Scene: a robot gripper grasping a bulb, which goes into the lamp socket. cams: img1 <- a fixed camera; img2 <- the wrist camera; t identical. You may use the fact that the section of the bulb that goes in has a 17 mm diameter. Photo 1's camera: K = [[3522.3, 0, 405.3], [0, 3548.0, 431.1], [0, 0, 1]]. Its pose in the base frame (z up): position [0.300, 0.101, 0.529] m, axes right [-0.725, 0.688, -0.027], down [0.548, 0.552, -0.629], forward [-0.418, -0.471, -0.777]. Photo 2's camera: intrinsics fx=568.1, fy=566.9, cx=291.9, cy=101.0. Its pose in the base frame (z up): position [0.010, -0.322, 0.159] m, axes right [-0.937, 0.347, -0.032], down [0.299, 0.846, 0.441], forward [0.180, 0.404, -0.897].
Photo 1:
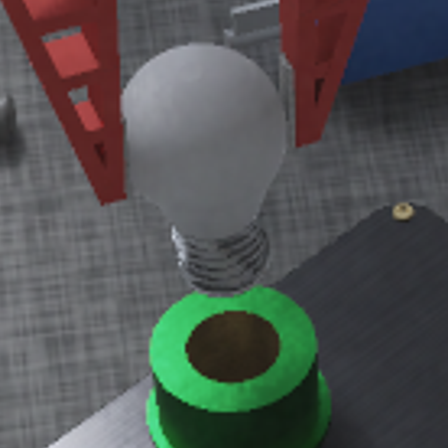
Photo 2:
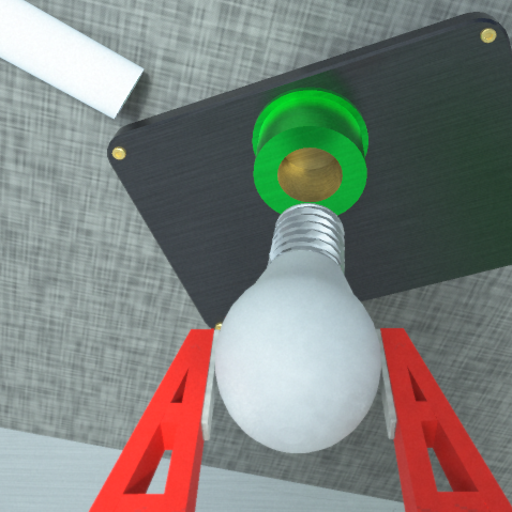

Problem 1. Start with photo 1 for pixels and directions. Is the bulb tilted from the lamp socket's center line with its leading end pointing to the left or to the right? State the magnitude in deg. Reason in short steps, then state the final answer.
Leading end at (225, 265)
50 mm back along its center line: (191, 74)
If it were straight, that would be at (205, 68)
The difference has a component of 15.1 px to the left
At about 5.87 px/mm, that's 15.1 / 5.87 = 2.6 mm
Its back end leans asin(2.6 / 50) = 3° that way, so its leading end points to the right
=> Right, 3°
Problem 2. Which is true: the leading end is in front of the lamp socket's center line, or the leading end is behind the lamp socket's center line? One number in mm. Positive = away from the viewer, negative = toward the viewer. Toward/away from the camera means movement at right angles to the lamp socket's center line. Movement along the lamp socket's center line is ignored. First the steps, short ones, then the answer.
Photo 1: leading end at (225, 265), lamp socket at (233, 346)
Photo 2: leading end at (309, 229), lamp socket at (309, 175)
Let g be the gap along the axis, d the offset away from photo 1's camera, and s the offset to the right in photo 1
s ≈ 0.1 mm
In photo 1 it looks 14.8 mm out along the axis: 0.65 g + 0.76 d = 14.8
In photo 2 it looks 12.9 mm out along the axis: 0.55 g - 0.79 d + 0.25 s = 12.9
Solving: g = 23.1 mm, d = -0.2 mm
=> -0.2
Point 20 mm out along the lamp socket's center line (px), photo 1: (225, 275)
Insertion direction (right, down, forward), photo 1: [0.03, 0.63, 0.78]
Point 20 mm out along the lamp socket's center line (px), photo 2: (309, 221)
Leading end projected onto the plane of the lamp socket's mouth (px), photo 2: (309, 176)
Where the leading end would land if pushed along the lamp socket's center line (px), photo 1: (233, 347)
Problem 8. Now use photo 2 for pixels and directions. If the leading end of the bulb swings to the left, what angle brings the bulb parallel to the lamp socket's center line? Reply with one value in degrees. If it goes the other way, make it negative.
3
